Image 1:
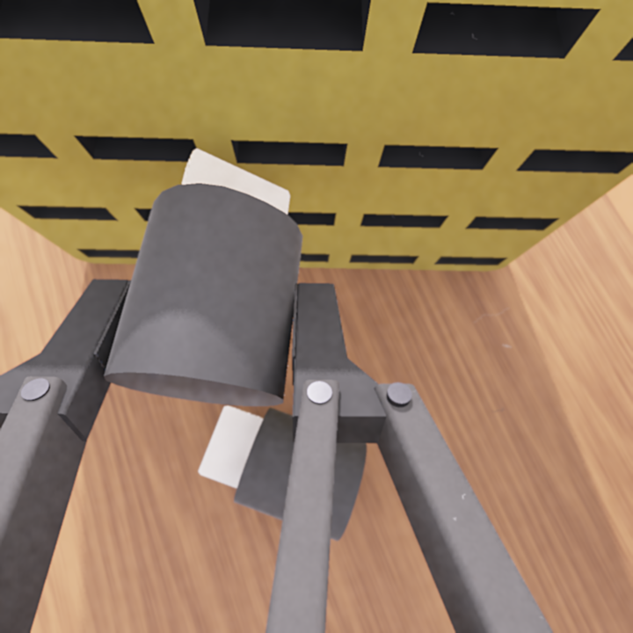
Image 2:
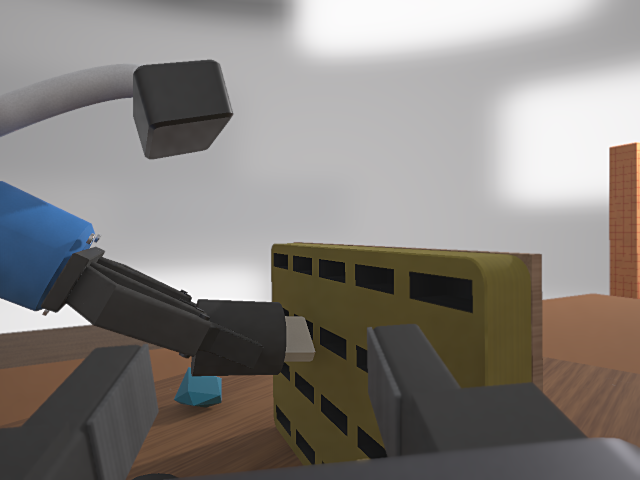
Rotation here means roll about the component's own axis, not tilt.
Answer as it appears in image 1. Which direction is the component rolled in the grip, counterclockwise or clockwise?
Clockwise
